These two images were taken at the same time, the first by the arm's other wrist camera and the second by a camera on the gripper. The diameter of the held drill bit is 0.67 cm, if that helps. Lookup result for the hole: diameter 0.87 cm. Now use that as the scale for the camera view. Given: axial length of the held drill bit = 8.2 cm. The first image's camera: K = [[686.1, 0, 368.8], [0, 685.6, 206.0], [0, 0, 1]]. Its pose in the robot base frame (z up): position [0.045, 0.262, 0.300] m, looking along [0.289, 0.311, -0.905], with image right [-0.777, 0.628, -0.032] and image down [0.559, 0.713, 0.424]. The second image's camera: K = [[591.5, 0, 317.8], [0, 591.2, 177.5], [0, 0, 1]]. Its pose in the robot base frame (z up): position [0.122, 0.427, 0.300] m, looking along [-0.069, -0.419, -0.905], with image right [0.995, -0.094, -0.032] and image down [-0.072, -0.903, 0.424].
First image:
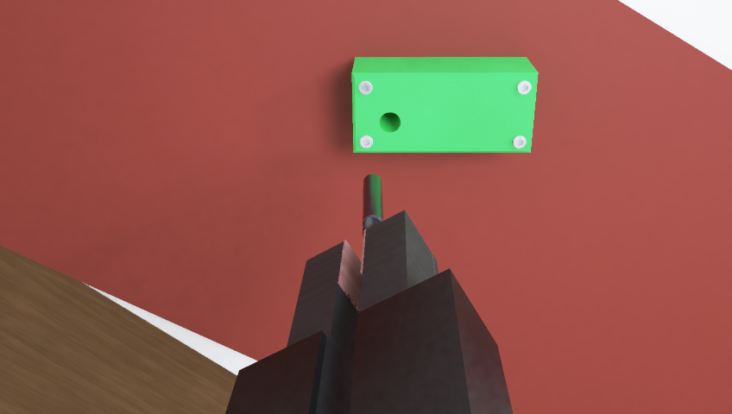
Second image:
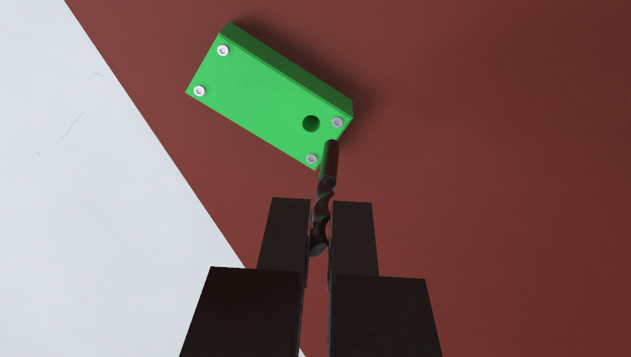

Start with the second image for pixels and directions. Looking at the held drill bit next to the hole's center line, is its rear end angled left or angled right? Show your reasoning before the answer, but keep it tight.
Leading end at (332, 146)
50 mm back along its center line: (324, 200)
If it were straight, that would be at (330, 200)
The difference has a component of 5.8 px left
At about 2.91 px/mm, that's 5.8 / 2.91 = 2.0 mm
Its rear end leans asin(2.0 / 50) = 2° that way, so its leading end points right
Final answer: left
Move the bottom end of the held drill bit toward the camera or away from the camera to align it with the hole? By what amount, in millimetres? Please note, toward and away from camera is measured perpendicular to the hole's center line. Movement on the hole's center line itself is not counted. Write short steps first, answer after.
The second image: leading end at (332, 146), hole at (311, 123)
The first image: leading end at (372, 181), hole at (389, 122)
Let g be the gap along the axis, d the offset away from the second image's camera, and s the offset to the right in the second image
s ≈ 10.0 mm
In the second image it looks 8.1 mm out along the axis: 0.34 g + 0.94 d - 0.05 s = 8.1
In the first image it looks 21.5 mm out along the axis: 0.31 g - 0.83 d + 0.47 s = 21.5
Solving: g = 40.0 mm, d = -5.3 mm
Final answer: away, 5.3 mm
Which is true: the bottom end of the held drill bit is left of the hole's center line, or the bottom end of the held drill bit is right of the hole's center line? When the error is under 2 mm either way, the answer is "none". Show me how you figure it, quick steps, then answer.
Leading end at (332, 146), hole at (311, 123)
Gap along the axis ≈ 39.8 mm
Pushed straight in, it lands at (332, 115)
Its miss has a component of 20.8 px right
Scale that way ≈ 2.07 px/mm
Offset = 20.8 / 2.07 = 10.0 mm
Final answer: right
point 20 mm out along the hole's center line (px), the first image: (389, 138)
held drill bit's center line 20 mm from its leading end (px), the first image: (372, 203)
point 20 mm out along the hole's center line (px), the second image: (309, 138)
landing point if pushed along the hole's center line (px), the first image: (375, 144)
